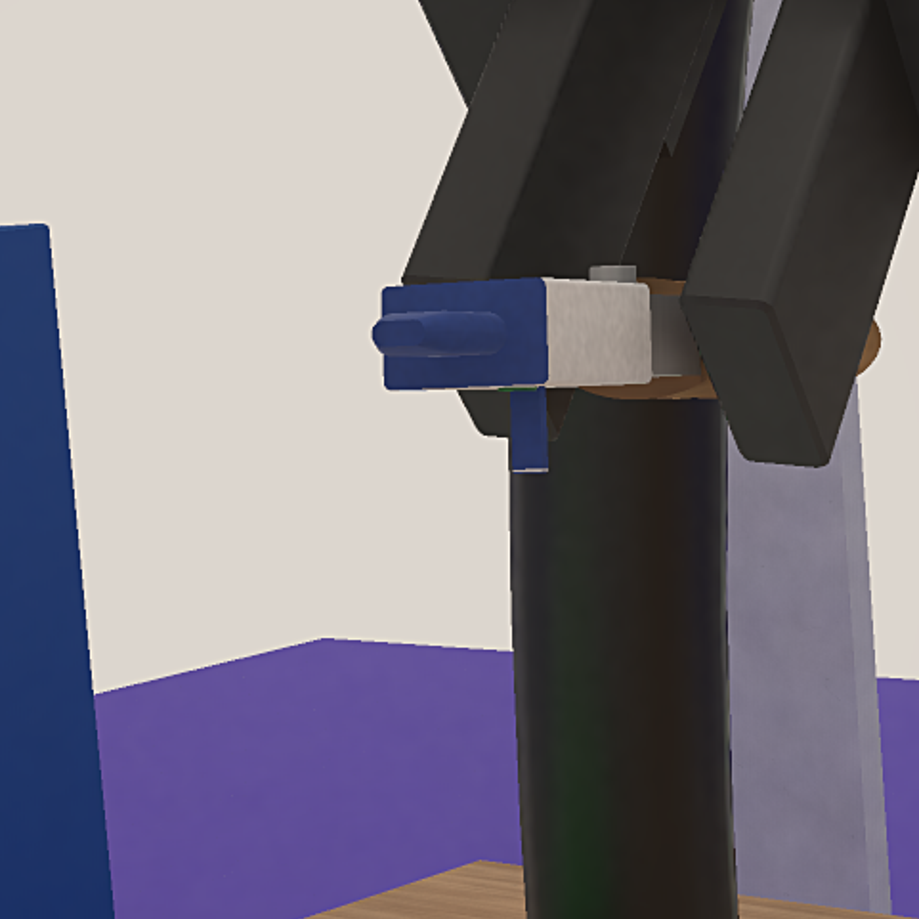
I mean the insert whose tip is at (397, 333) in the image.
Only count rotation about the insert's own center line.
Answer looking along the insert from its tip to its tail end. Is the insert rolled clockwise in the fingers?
no
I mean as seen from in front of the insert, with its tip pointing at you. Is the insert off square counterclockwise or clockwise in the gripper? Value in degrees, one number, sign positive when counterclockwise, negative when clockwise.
7
